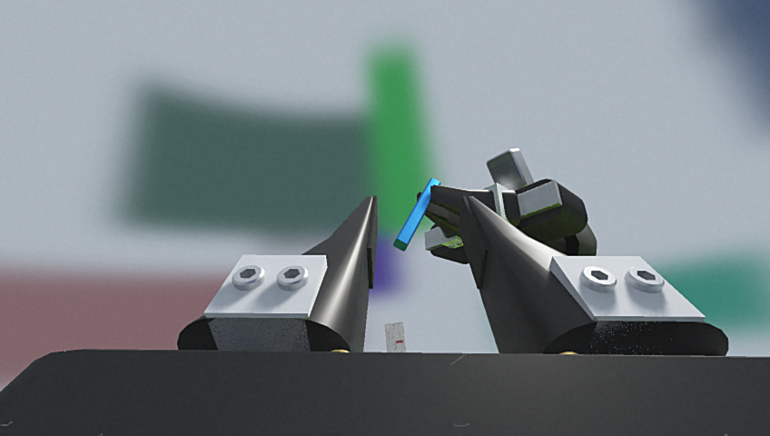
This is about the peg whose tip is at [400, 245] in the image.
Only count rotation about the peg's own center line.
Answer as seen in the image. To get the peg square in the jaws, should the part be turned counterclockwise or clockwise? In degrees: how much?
28.2° clockwise

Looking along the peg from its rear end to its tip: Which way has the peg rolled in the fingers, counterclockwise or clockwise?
clockwise

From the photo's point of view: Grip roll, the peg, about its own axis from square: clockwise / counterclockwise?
counterclockwise
